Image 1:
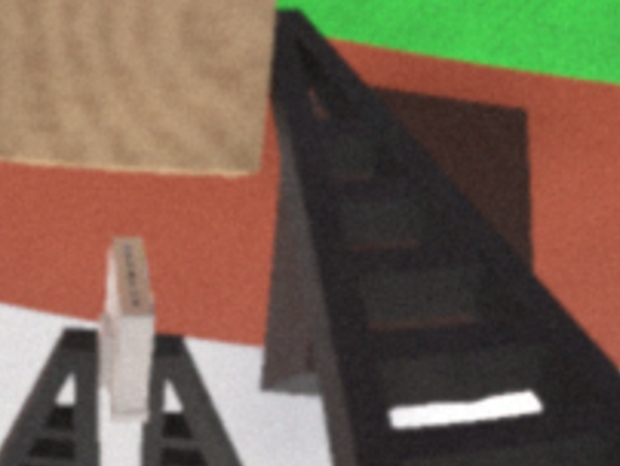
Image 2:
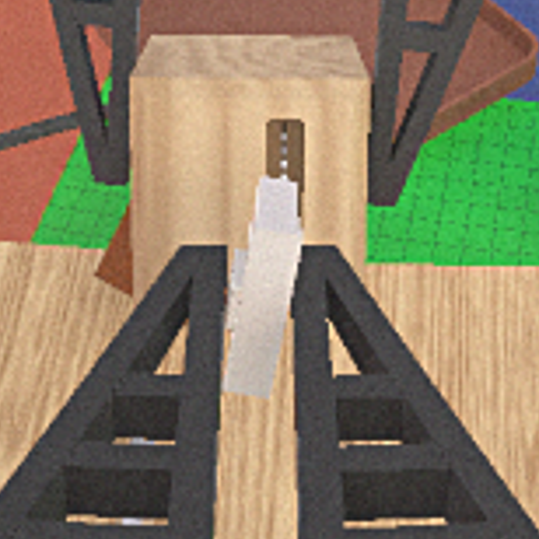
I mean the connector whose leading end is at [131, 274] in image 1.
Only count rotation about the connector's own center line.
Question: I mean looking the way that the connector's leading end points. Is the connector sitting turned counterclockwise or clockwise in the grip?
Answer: Clockwise
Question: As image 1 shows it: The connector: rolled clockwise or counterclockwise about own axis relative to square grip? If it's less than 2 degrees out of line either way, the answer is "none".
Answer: Counterclockwise
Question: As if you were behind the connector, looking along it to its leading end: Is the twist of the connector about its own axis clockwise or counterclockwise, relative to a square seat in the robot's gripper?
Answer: Clockwise
